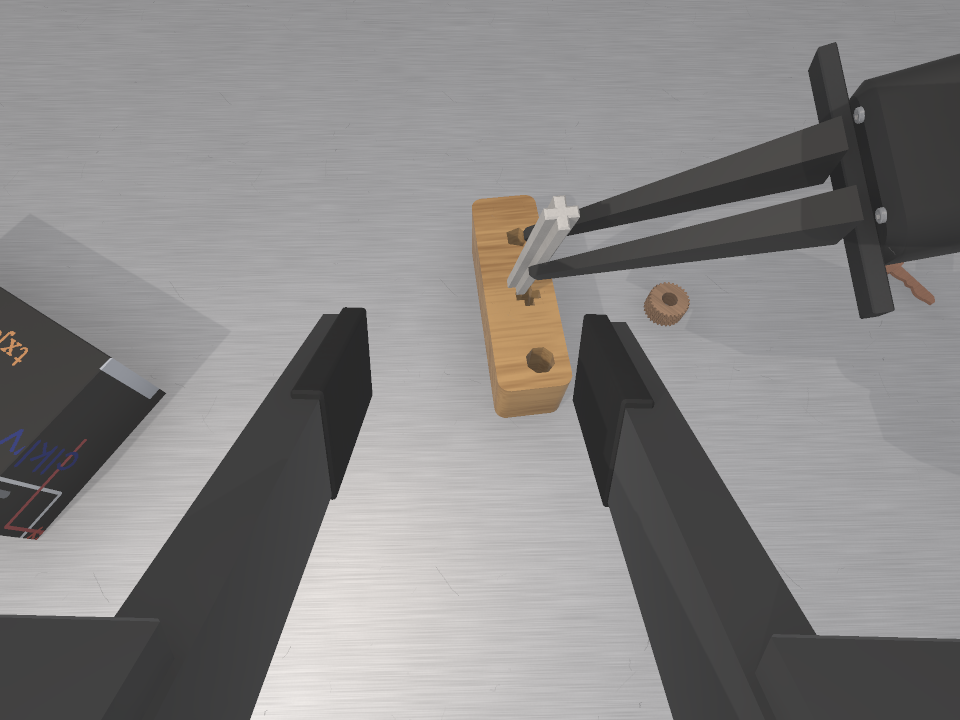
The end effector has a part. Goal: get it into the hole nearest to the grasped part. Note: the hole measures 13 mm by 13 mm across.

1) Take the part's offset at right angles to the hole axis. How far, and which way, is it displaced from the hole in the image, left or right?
5.8 mm left

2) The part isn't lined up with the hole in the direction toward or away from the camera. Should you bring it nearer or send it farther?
Farther

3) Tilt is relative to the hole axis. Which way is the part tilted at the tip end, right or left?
Left

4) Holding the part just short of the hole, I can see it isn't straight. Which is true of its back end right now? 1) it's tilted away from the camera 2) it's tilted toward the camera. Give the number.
2
